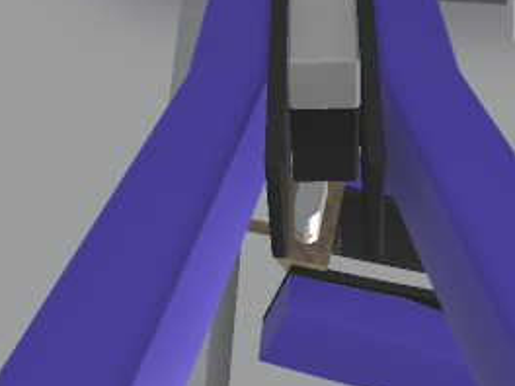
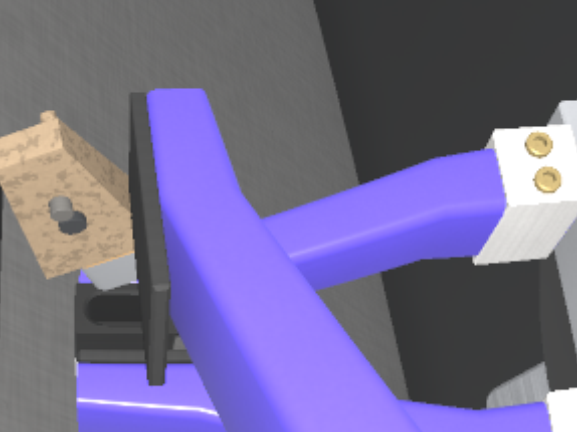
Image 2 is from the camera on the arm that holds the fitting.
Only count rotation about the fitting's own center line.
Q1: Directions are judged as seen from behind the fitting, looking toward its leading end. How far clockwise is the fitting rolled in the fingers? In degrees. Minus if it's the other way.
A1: -7
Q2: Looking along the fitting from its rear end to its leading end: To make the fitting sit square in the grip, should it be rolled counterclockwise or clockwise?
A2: clockwise
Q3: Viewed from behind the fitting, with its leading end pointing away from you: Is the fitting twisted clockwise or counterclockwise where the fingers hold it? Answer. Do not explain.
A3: counterclockwise
